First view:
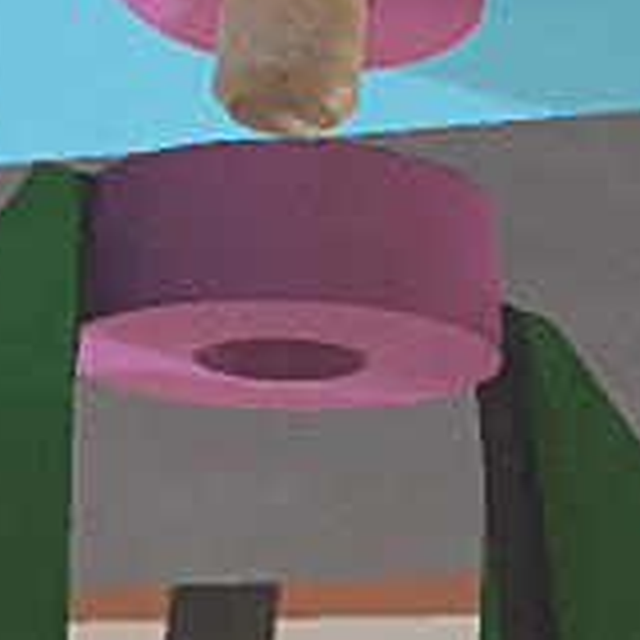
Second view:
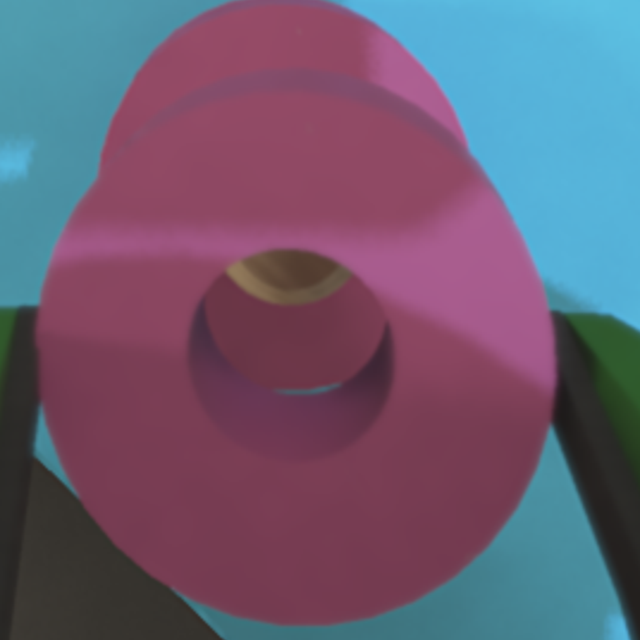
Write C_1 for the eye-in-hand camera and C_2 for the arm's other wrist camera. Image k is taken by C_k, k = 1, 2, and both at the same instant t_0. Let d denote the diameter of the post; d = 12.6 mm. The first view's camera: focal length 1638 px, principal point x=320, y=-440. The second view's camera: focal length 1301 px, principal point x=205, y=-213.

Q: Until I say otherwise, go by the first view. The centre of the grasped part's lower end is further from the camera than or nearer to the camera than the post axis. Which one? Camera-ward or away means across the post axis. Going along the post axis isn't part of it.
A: Nearer
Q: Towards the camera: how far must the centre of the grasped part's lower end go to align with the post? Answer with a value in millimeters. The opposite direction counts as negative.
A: -2.6
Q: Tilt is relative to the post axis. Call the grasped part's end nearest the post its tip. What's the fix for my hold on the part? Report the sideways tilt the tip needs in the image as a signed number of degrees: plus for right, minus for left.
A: 4°
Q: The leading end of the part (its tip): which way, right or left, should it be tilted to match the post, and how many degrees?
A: Right, 4°
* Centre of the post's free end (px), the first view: x=283, y=115
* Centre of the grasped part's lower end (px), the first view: x=285, y=209
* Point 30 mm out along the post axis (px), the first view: x=240, y=524
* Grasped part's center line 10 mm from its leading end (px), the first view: x=281, y=346
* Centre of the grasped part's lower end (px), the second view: x=295, y=299
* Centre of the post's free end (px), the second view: x=290, y=229
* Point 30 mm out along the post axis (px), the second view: x=313, y=372
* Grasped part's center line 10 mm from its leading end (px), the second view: x=291, y=348
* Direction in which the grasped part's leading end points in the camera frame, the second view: [0.10, 0.08, 0.99]
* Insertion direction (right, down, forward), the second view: [0.02, 0.07, 1.00]
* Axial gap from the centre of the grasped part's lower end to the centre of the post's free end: 8.5 mm
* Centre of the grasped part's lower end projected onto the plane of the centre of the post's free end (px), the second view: x=290, y=265
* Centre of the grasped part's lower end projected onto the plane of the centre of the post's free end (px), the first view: x=296, y=105
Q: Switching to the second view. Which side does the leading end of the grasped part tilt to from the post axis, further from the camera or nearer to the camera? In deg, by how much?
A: 1° further
